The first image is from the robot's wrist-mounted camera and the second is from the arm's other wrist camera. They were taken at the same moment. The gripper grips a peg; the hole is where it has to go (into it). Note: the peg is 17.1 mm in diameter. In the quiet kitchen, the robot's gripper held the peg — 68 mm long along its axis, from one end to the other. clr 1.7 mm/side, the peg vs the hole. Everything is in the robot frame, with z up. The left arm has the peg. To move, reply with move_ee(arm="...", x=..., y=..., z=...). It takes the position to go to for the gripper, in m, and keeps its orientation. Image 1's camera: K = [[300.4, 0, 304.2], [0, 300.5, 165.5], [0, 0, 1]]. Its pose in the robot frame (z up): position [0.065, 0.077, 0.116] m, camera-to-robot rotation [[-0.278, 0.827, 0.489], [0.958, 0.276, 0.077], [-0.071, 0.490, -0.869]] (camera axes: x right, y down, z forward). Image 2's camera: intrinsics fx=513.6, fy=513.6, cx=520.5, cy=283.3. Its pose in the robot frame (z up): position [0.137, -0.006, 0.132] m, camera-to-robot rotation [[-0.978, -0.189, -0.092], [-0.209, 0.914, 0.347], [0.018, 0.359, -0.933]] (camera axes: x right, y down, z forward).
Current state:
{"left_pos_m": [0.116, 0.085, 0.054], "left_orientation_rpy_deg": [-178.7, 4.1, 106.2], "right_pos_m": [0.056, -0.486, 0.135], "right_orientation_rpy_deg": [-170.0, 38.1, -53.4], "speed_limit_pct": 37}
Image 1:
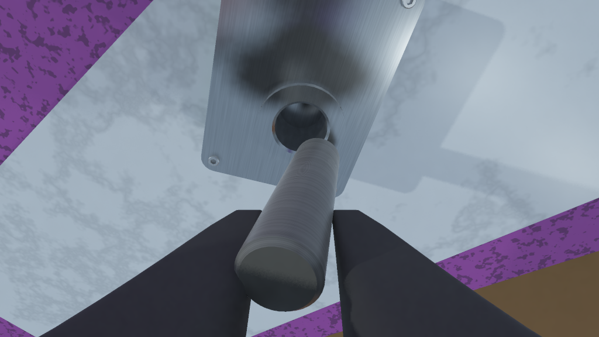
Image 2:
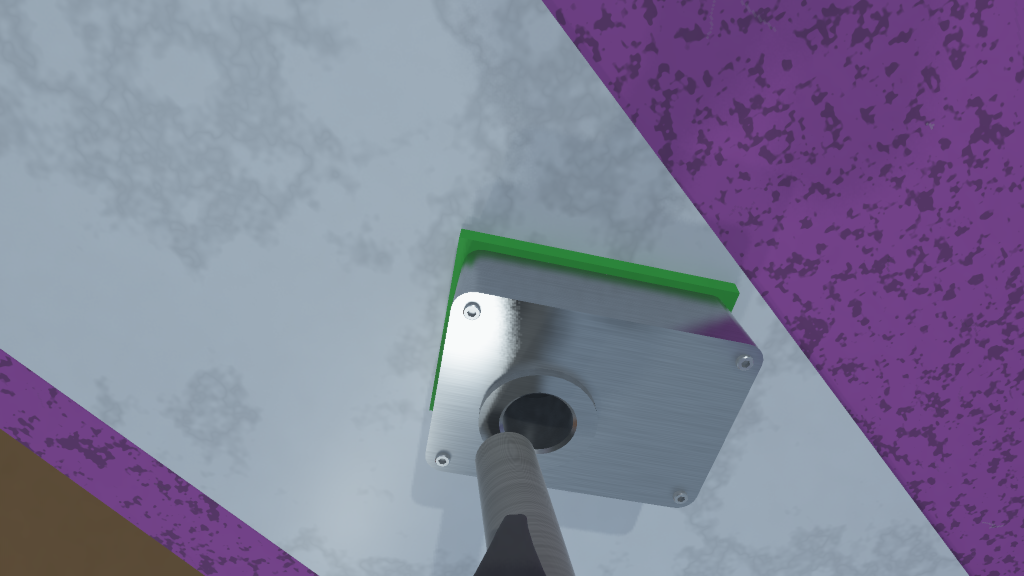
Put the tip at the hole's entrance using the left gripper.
move_ee(arm="left", x=0.108, y=0.076, z=0.050)
